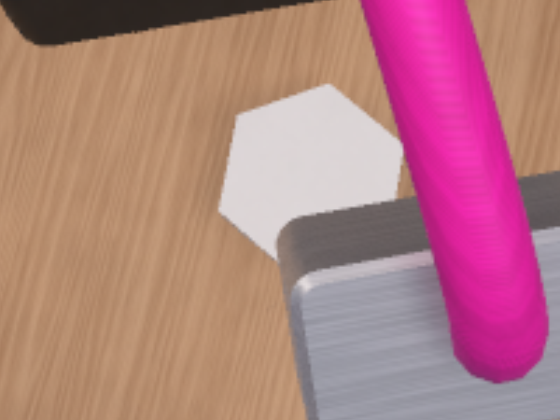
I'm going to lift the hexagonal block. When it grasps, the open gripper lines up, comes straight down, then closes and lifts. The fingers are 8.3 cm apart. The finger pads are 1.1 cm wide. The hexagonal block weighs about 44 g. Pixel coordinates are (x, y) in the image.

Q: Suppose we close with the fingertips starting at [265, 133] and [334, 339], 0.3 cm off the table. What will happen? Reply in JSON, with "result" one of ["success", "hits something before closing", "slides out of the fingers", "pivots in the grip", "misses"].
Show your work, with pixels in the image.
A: Way in: a finger hits the hexagonal block at [252, 131].
Answer: {"result": "hits something before closing"}
